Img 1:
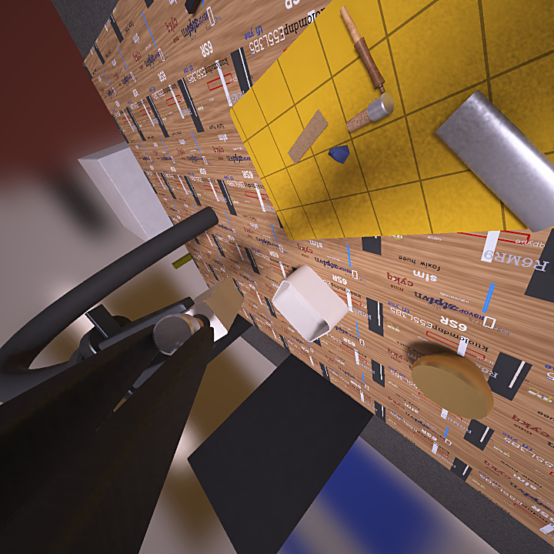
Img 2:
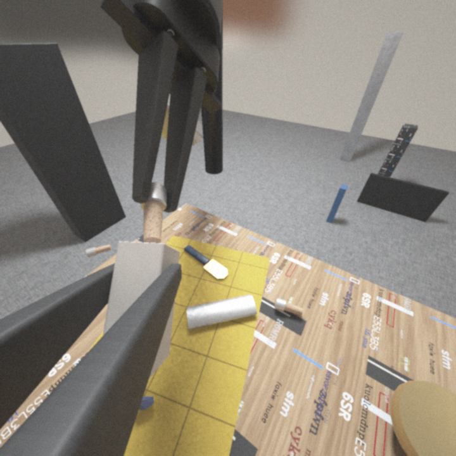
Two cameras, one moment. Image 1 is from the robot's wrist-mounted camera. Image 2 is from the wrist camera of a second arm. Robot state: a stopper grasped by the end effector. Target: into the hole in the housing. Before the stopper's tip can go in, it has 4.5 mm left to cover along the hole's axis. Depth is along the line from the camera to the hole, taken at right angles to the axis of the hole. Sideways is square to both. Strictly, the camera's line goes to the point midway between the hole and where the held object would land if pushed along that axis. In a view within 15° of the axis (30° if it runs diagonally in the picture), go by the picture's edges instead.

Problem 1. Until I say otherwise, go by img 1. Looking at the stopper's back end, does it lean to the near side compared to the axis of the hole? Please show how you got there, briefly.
Tip at [194, 326]
30 mm back along its center line: [181, 331]
If it were straight, that would be at [172, 352]
The difference has a component of 19.1 px to the near side
At about 1.85 px/mm, that's 19.1 / 1.85 = 10.3 mm
Its back end leans asin(10.3 / 30) = 20° that way, so its tip points to the far side
So: yes
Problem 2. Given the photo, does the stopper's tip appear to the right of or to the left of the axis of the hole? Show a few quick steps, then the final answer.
Tip at [194, 326], hole at [199, 323]
Gap along the axis ≈ 4.5 mm
Pushed straight in, it lands at [197, 323]
Its miss has a component of 2.1 px left
Scale that way ≈ 1.65 px/mm
Offset = 2.1 / 1.65 = 1.3 mm
So: left
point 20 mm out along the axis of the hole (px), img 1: [187, 339]
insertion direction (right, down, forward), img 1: [0.04, -0.23, 0.97]
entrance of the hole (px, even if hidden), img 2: [153, 248]
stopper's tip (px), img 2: [152, 241]
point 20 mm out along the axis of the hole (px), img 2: [157, 218]
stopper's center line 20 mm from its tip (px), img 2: [153, 215]
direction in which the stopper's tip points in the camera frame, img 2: [0.15, 0.85, -0.51]
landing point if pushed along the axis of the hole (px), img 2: [151, 248]
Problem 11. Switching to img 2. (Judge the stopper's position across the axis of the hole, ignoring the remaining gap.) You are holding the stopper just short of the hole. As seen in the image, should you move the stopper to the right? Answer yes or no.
Yes
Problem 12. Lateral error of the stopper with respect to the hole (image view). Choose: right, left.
Left
